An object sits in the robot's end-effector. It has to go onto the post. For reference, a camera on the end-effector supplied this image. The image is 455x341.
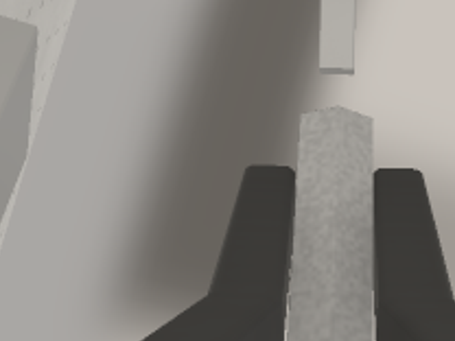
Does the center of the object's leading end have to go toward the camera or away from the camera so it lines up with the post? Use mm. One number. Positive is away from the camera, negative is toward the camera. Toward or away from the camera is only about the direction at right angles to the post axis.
0.0

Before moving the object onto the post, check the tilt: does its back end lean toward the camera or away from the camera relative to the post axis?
Toward

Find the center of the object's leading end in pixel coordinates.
(335, 124)

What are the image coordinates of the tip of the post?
(336, 71)

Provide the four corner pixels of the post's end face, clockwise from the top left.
(318, 67), (353, 68), (354, 74), (320, 74)

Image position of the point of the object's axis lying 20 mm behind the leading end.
(332, 231)

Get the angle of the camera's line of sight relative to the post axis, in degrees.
79°

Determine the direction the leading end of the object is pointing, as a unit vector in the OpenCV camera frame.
[0.03, -0.82, 0.57]

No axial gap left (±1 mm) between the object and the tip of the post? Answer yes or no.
No

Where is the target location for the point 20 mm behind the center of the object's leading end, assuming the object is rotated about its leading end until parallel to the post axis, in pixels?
(332, 238)

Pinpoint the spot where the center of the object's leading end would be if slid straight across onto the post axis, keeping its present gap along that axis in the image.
(335, 124)

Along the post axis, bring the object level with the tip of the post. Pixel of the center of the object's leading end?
(336, 71)
